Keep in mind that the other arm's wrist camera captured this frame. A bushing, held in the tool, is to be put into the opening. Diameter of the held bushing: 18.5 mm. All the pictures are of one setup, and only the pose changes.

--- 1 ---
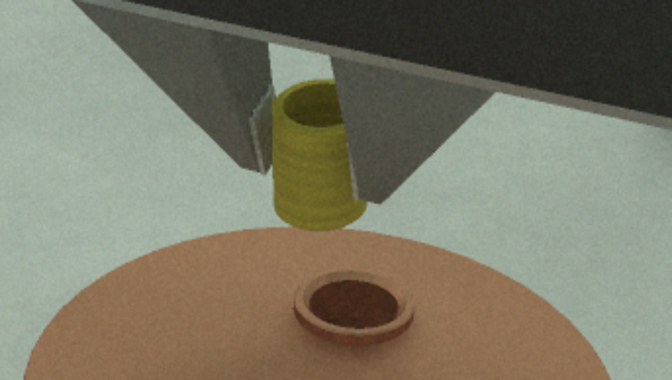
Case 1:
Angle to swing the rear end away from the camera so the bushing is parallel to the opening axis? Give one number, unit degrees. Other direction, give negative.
8

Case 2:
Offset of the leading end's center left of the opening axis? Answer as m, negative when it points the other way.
0.009

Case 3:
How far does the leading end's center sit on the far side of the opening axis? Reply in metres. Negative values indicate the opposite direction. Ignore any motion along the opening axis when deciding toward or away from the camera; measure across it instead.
-0.002
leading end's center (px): (320, 201)
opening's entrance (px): (354, 298)

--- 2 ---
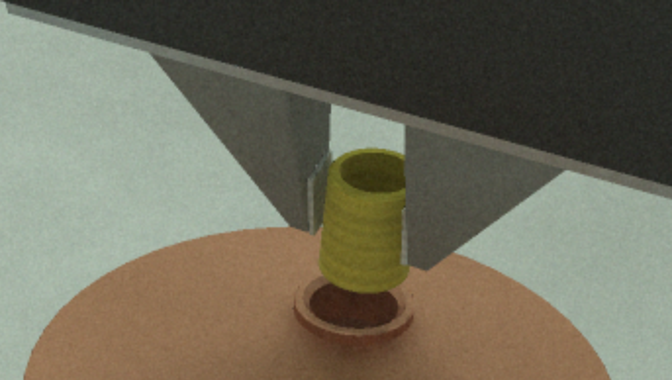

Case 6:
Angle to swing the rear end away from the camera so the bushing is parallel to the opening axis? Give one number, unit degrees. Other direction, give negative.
4

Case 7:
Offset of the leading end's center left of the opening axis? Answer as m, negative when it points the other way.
-0.001

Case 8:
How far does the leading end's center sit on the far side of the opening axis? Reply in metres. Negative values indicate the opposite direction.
-0.001
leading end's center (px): (363, 265)
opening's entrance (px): (354, 298)

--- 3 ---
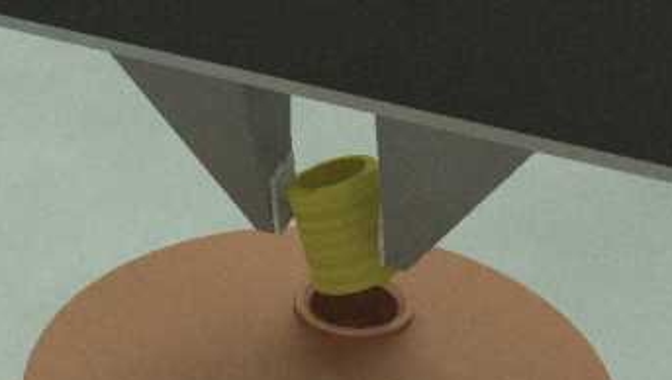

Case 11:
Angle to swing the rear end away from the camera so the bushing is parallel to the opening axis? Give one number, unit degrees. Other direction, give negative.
-8

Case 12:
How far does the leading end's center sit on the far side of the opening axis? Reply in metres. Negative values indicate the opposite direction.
-0.003
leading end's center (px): (357, 273)
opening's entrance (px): (354, 298)

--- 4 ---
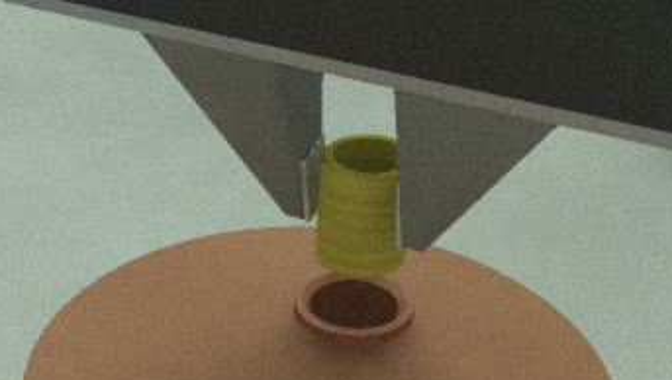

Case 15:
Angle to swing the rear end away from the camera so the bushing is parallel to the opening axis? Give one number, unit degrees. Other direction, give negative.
0

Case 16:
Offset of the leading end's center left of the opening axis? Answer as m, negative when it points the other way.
0.000

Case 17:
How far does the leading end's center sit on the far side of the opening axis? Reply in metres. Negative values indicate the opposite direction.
0.000
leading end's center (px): (359, 252)
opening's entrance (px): (354, 298)

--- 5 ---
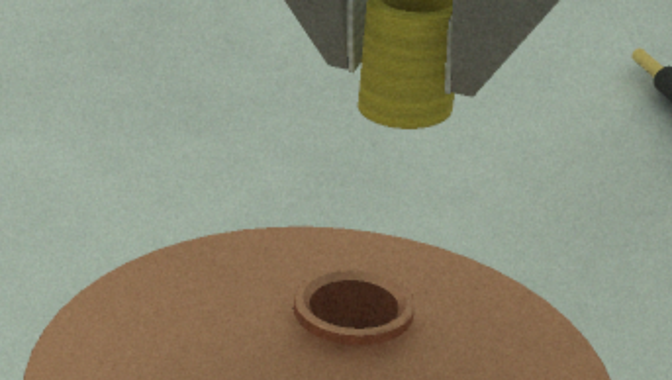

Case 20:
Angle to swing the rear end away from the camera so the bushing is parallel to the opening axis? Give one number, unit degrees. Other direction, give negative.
1

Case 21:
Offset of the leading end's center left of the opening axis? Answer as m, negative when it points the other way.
-0.006

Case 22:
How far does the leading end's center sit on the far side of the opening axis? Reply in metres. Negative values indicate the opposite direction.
0.014
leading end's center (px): (404, 106)
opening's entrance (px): (354, 298)

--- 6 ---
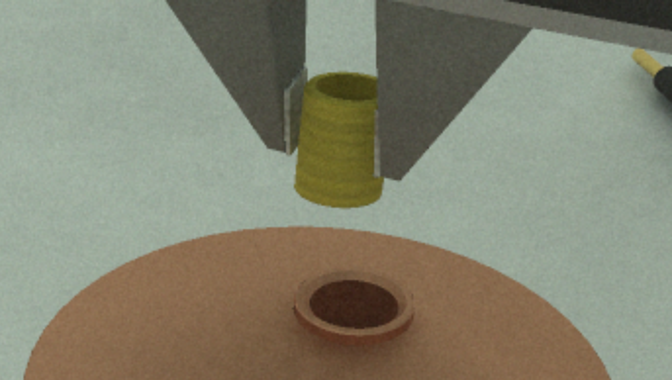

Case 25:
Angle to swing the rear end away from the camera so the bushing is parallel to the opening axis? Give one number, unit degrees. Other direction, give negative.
-5

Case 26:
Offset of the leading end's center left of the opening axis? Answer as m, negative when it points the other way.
0.006

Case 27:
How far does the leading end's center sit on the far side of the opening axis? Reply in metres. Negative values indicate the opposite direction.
0.015
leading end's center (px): (337, 188)
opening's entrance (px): (354, 298)

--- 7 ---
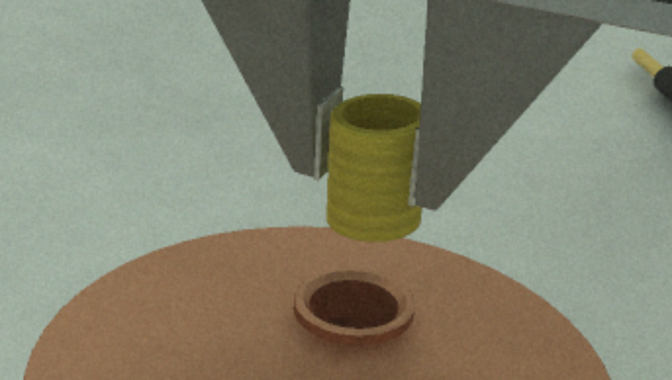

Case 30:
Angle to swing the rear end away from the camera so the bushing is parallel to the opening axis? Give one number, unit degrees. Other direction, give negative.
-1

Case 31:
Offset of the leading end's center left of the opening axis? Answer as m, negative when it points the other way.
-0.002

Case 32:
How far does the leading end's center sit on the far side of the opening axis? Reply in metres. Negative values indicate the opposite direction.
-0.003
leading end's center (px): (373, 218)
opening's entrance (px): (354, 298)

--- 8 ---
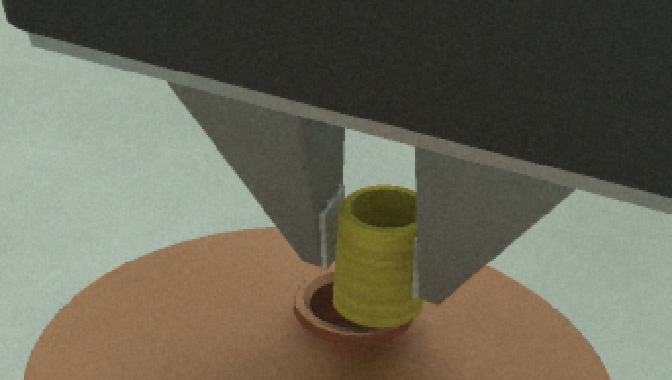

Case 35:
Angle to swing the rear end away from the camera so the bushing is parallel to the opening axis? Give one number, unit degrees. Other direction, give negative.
1

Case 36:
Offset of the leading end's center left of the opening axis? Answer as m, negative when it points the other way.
-0.005

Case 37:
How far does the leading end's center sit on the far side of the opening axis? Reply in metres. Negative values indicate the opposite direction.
-0.004
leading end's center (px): (377, 300)
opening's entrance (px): (354, 298)
